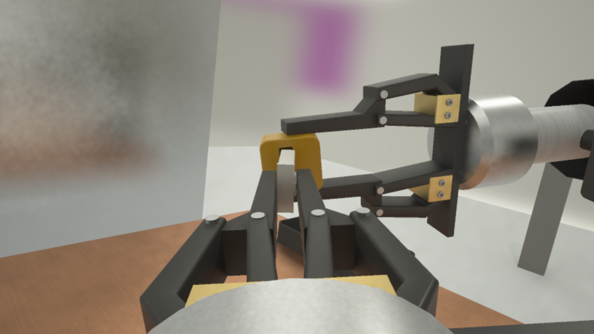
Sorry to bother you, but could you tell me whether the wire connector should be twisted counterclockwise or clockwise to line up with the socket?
Counterclockwise

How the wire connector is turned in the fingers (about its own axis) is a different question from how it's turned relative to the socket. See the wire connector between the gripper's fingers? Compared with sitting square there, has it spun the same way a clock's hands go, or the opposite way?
It has spun the same way as a clock's hands, by 3°.

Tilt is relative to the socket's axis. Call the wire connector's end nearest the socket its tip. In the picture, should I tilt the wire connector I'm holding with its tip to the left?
Yes

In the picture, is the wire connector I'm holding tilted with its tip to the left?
No

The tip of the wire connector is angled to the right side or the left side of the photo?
It is angled to the right side.
